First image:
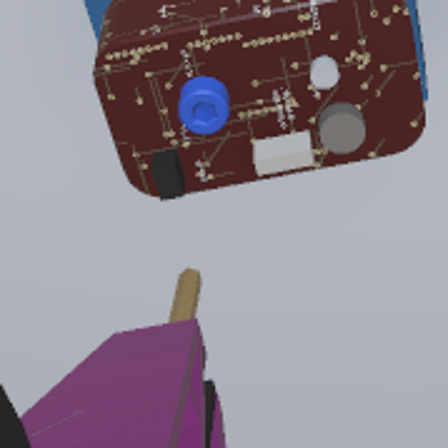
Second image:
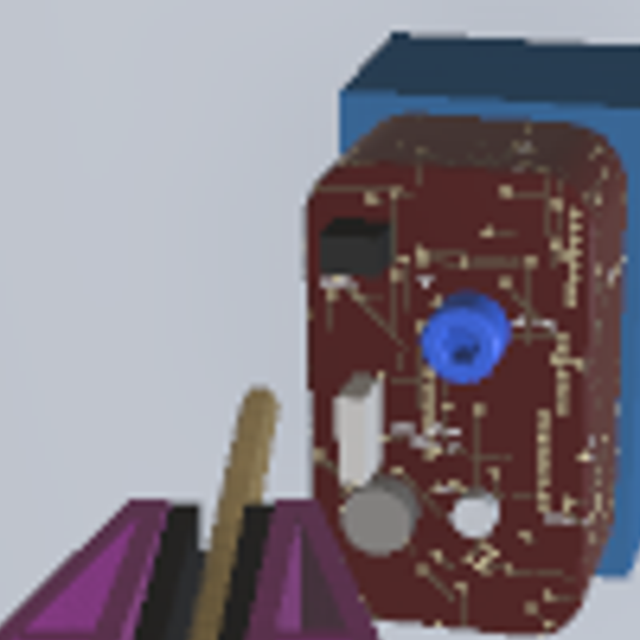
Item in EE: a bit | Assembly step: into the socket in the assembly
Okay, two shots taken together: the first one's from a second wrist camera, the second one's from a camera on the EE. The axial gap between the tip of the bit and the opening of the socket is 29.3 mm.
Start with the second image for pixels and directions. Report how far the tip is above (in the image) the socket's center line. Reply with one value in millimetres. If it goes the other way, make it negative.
4.3
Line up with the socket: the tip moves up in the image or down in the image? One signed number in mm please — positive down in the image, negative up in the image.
4.3
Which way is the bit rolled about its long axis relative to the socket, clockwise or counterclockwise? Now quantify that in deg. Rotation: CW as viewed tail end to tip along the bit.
Unclear from this view: somewhere between 10 degrees clockwise and 20 degrees counterclockwise. A closer look or another angle would help.
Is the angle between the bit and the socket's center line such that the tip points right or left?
left
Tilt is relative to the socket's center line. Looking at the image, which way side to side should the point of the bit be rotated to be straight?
Right
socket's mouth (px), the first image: (203, 113)
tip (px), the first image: (190, 277)
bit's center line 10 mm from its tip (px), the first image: (185, 303)
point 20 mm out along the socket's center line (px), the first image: (201, 177)
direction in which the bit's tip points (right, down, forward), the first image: [0.00, -0.43, 0.90]
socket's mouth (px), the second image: (458, 346)
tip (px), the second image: (260, 403)
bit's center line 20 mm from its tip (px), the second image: (240, 497)
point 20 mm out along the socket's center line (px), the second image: (409, 420)
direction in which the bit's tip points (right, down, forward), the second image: [0.00, -0.43, 0.90]
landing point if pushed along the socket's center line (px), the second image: (350, 297)
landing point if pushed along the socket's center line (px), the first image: (195, 176)
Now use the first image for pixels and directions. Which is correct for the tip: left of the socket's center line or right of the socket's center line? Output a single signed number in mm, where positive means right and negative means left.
-0.9
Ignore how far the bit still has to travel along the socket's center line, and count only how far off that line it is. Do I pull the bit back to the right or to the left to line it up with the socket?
right
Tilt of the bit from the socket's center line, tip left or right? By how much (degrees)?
3 degrees right
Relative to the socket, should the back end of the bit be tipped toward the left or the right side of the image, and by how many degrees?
Toward the right side, 3 degrees
